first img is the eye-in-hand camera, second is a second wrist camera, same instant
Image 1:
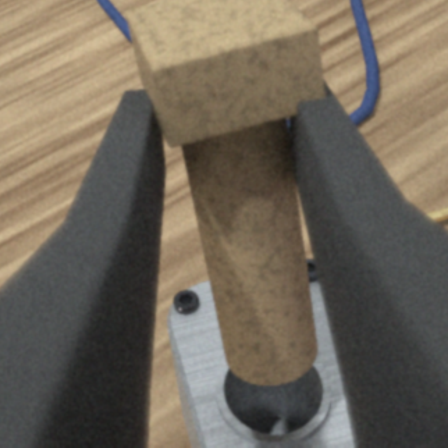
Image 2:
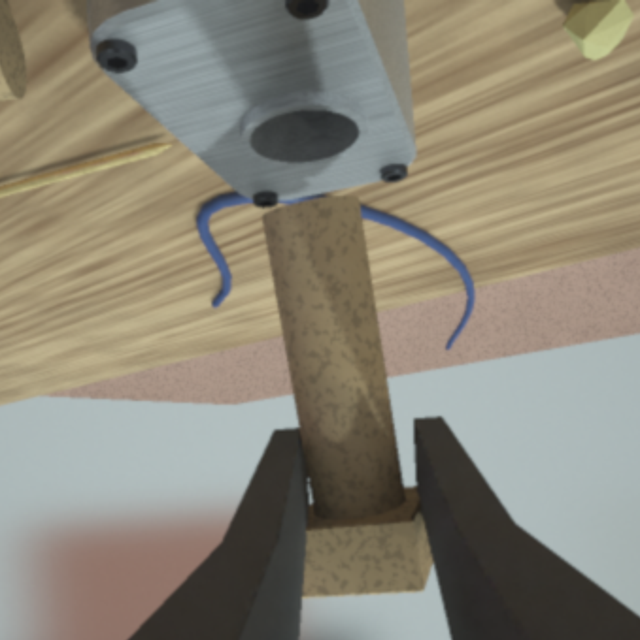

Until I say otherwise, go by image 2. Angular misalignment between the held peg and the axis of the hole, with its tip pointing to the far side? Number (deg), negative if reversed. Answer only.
-12

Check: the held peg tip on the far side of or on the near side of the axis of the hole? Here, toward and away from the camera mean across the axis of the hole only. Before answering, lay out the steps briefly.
Image 2: tip at [310, 208], hole at [304, 138]
Image 1: tip at [270, 349], hole at [272, 388]
Let g be the gap along the axis, d the offset away from image 2's camera, and s the offset to the right in image 2
s ≈ 0.1 mm
In image 2 it looks 11.4 mm out along the axis: 0.9 g + 0.43 d = 11.4
In image 1 it looks 6.8 mm out along the axis: 0.5 g + 0.86 d - 0.02 s = 6.8
Solving: g = 12.3 mm, d = 0.8 mm
So: far side

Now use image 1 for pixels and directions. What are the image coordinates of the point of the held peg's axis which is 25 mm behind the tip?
[252, 244]

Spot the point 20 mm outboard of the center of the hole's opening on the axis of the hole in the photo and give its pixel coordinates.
[270, 329]

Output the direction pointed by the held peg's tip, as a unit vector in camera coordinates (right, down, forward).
[0.19, 0.86, 0.48]

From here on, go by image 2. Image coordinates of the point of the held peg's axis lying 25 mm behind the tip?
[333, 348]

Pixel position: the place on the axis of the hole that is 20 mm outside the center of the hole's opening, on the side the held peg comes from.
[312, 249]

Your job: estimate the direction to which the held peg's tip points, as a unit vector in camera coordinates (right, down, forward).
[-0.17, -0.97, -0.16]

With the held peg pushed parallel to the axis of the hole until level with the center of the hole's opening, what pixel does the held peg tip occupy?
[305, 140]

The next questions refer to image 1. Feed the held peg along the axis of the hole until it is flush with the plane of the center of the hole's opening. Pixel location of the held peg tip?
[272, 384]

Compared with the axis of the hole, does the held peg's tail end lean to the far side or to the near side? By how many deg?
far side, 12 degrees

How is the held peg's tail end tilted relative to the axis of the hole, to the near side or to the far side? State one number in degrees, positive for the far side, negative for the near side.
12

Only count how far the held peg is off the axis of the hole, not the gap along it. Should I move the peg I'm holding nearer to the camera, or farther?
I should move it nearer.

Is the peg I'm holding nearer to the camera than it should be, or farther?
It's farther than it should be.
